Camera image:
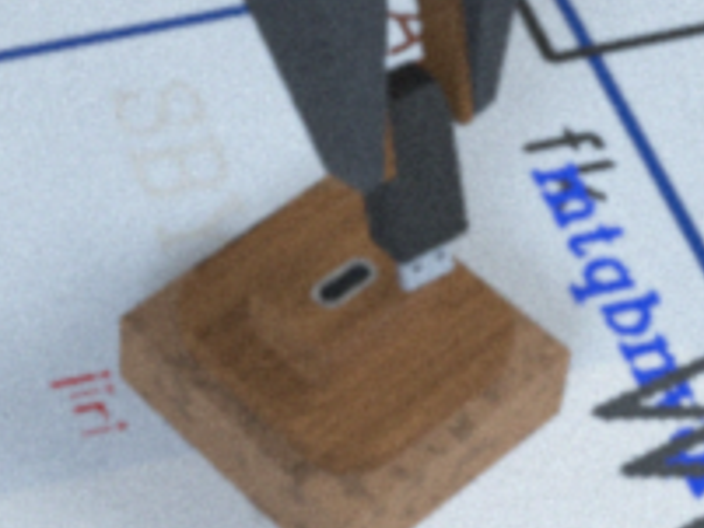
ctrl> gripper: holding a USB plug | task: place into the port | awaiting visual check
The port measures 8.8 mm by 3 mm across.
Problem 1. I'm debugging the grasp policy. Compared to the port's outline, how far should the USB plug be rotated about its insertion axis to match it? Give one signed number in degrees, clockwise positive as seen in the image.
-10.9°
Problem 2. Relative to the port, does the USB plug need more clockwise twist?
No.
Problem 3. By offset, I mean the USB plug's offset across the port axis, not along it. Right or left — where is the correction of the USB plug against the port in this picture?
Left
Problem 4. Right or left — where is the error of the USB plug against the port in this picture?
Right
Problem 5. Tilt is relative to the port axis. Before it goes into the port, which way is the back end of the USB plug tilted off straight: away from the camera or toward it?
The back end is tilted 9.8° away from the camera.
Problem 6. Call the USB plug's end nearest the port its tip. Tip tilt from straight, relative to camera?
9.8° toward the camera.
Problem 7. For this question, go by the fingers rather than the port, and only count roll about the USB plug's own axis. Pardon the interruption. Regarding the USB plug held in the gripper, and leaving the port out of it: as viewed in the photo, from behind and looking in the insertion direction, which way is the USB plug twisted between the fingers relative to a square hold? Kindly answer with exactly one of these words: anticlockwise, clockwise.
clockwise
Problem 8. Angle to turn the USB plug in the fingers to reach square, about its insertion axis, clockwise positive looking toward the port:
-11.0°
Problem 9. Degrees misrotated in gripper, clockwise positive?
+11.0°
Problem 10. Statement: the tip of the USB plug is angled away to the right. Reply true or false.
true
